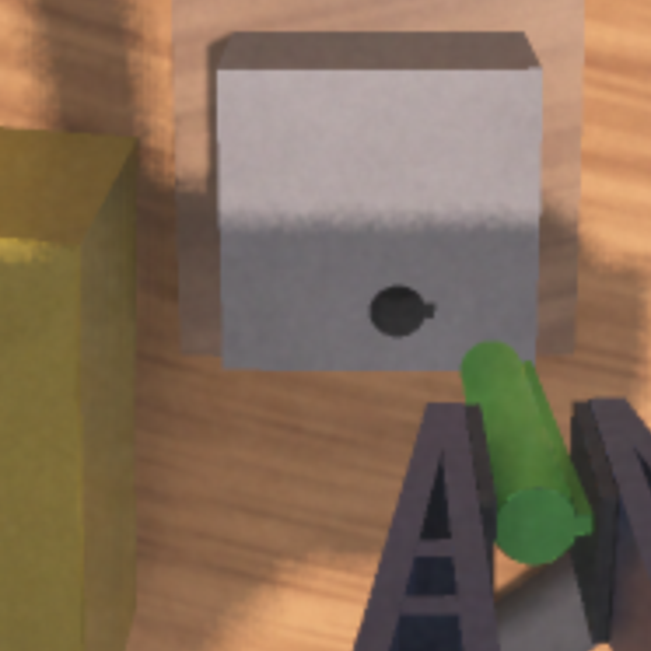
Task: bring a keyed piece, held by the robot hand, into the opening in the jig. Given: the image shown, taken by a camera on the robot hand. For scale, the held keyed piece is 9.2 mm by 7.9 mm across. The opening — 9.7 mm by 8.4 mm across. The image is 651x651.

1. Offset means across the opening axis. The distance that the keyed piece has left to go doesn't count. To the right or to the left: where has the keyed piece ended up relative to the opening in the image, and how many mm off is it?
To the right, 12 mm
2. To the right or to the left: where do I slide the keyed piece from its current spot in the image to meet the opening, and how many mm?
To the left, 12 mm
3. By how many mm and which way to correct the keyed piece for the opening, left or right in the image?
12 mm left
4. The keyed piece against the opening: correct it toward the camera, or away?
away
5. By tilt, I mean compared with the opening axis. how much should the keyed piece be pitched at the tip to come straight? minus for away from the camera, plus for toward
+10°
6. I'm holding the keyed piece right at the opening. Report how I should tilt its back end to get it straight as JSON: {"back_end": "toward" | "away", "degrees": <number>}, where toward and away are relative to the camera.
{"back_end": "away", "degrees": 10}
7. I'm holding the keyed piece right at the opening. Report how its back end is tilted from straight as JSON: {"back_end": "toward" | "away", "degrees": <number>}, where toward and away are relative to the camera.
{"back_end": "toward", "degrees": 10}
